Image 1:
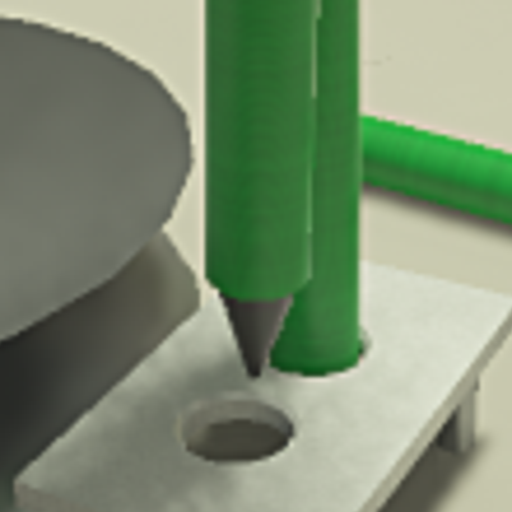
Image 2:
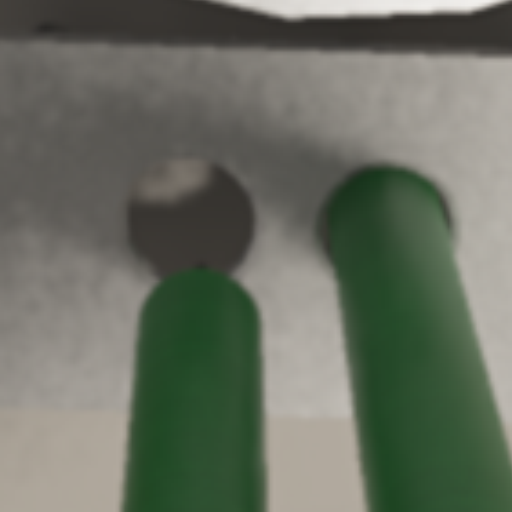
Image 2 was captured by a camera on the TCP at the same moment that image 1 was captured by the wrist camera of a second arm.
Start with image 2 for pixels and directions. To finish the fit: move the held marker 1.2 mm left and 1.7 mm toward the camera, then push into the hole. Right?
Not yet. Tilt the held marker's tail end 3° toward the camera, pivoting on its leading end. Then make that move, and push it straight in.
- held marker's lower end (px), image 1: (254, 376)
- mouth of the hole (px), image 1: (237, 425)
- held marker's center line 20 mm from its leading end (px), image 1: (257, 218)
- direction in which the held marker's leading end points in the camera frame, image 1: [0.03, 0.90, 0.43]
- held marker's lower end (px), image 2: (201, 269)
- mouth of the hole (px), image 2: (190, 228)
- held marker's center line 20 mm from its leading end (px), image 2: (199, 361)
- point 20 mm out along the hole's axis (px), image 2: (187, 303)
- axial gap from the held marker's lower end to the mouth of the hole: 6.5 mm
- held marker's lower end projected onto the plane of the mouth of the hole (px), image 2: (202, 246)
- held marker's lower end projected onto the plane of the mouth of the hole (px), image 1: (255, 424)
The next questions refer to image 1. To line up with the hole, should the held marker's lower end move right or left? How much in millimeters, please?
2.0 mm left
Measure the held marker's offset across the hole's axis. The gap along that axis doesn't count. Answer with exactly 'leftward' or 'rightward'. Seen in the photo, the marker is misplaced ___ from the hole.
rightward
